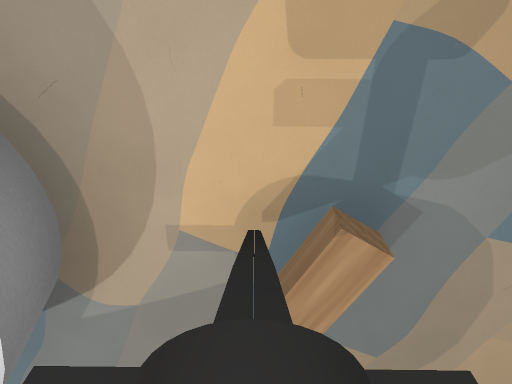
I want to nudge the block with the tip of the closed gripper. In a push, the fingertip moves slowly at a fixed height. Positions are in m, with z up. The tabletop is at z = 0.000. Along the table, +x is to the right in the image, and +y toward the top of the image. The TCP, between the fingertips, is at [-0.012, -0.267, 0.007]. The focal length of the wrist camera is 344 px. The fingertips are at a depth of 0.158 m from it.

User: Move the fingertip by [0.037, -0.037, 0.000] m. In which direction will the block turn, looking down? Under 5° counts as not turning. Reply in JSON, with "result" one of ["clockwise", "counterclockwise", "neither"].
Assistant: {"result": "counterclockwise"}
